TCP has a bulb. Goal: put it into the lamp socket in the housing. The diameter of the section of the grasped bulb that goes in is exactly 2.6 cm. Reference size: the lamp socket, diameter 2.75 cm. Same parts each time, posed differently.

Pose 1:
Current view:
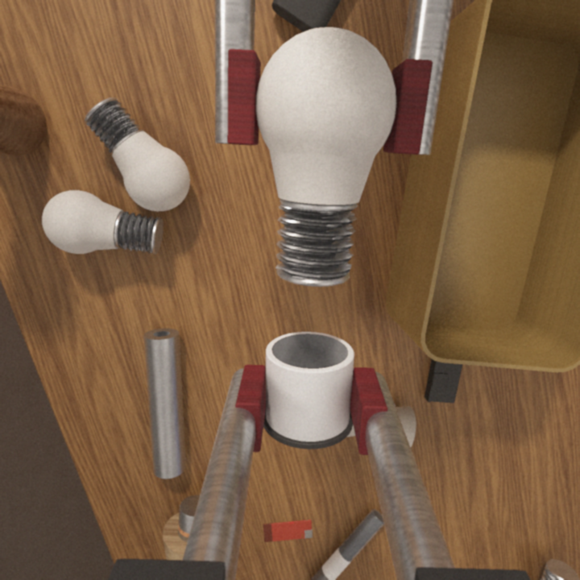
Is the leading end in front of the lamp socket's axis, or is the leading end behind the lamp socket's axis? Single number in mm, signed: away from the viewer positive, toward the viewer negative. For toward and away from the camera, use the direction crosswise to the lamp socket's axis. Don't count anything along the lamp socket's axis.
2.4
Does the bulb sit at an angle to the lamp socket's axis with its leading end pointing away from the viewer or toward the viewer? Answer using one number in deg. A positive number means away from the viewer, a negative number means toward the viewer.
0
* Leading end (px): [312, 275]
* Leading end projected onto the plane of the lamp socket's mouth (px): [310, 346]

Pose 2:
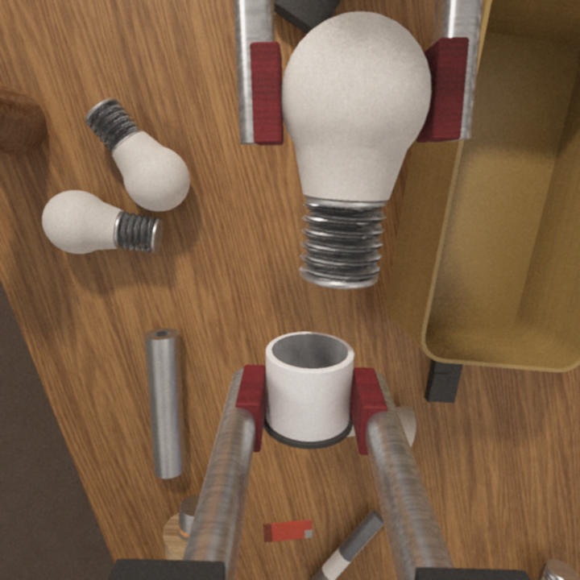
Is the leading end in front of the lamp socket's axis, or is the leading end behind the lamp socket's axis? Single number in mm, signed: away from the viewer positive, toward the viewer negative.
-5.5
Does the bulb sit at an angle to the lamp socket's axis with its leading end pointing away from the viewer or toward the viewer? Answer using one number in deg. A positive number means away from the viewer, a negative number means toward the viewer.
-1
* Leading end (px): [338, 277]
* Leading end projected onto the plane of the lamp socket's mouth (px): [333, 358]

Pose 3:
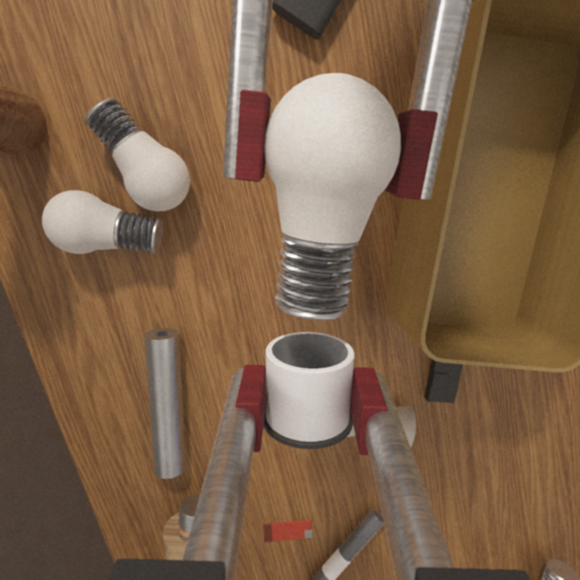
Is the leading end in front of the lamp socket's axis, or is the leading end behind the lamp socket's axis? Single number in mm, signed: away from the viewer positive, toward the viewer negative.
2.3
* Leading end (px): [310, 306]
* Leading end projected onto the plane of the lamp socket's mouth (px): [309, 346]

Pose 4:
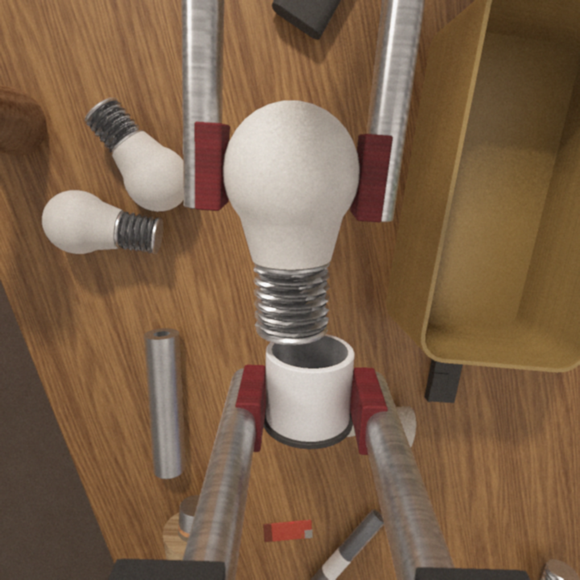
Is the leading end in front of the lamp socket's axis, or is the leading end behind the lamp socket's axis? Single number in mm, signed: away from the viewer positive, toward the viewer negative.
-0.6
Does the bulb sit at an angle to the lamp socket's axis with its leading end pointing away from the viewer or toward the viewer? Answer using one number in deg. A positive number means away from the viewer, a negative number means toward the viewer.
0
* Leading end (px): [291, 330]
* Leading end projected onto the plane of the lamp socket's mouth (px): [291, 349]

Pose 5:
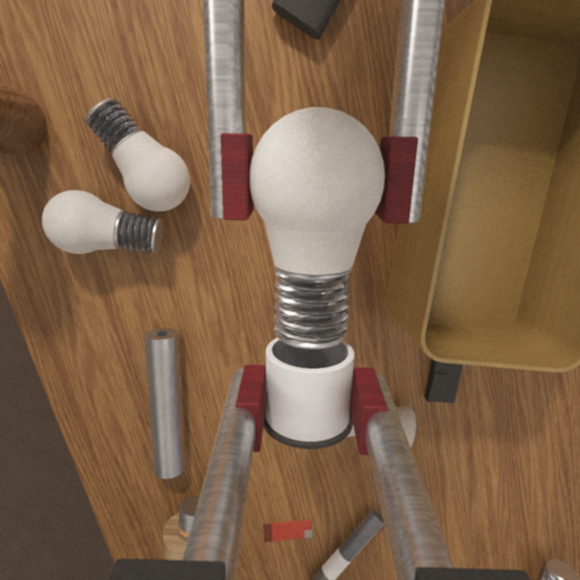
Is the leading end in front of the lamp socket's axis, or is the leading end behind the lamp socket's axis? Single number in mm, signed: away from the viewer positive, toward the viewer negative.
0.0
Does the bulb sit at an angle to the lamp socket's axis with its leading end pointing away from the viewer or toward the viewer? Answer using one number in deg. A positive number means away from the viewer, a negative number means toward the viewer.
0
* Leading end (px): [310, 334]
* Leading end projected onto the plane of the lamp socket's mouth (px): [309, 349]

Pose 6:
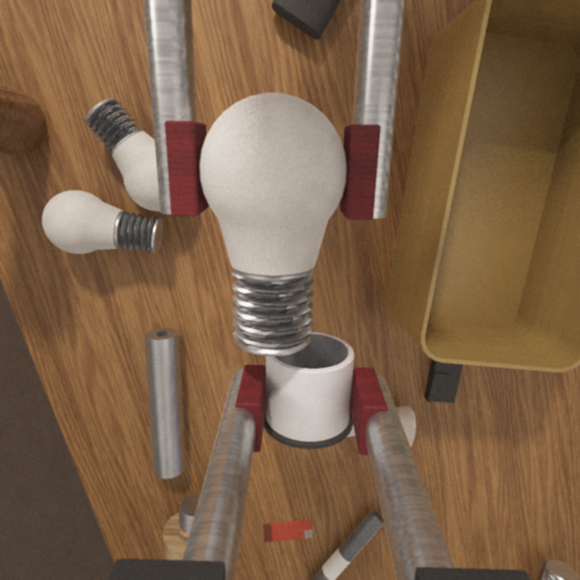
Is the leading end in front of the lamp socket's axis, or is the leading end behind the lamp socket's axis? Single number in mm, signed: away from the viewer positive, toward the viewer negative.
-10.4
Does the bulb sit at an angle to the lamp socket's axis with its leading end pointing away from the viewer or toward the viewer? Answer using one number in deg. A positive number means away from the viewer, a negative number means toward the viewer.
0
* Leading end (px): [272, 339]
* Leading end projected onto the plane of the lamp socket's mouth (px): [272, 363]

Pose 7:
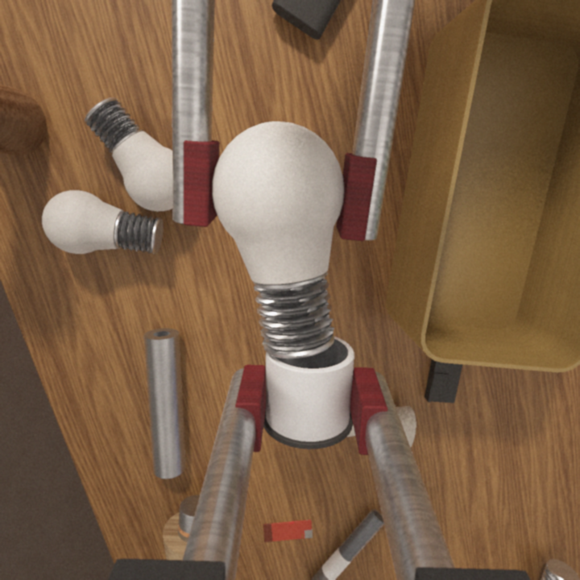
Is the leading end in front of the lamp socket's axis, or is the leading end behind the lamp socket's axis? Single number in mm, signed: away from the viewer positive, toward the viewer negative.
-1.2
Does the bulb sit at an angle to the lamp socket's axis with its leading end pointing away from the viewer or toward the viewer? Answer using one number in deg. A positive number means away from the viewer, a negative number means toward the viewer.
-3
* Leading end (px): [299, 344]
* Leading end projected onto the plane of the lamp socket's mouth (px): [299, 350]

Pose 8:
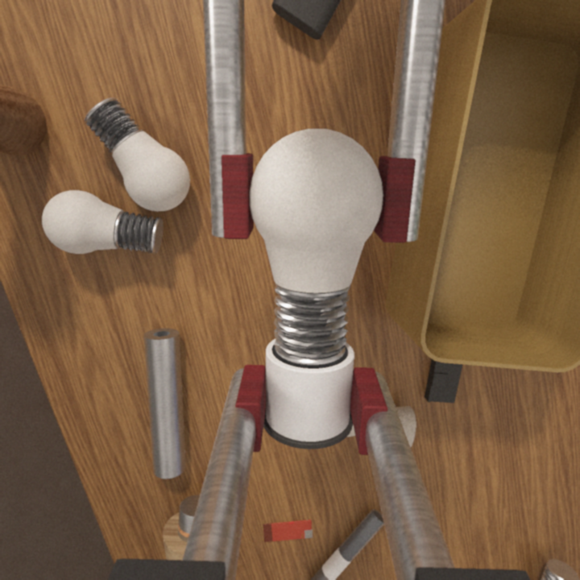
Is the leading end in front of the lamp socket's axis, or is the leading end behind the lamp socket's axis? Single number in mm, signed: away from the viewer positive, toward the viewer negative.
0.1
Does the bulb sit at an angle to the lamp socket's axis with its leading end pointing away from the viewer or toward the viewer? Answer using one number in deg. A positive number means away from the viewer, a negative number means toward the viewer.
0
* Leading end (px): [309, 349]
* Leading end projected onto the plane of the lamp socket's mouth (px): [309, 349]
